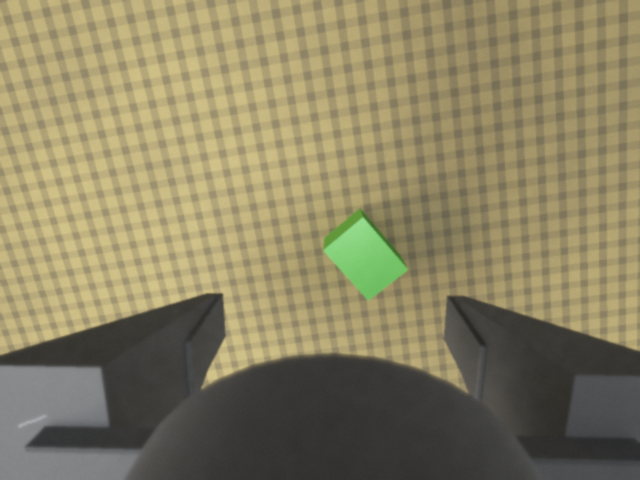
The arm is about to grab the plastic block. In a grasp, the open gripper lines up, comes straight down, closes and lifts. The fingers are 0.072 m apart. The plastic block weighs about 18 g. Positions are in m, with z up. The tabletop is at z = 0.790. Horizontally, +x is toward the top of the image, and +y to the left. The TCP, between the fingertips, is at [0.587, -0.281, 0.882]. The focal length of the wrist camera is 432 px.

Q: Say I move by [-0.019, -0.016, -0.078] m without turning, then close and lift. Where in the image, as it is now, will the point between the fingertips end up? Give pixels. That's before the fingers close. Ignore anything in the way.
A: [366, 285]

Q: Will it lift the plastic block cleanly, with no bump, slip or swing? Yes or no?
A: No

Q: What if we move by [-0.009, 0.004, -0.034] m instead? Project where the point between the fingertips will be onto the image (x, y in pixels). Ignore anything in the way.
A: [324, 299]

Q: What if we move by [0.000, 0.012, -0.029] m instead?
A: [303, 284]
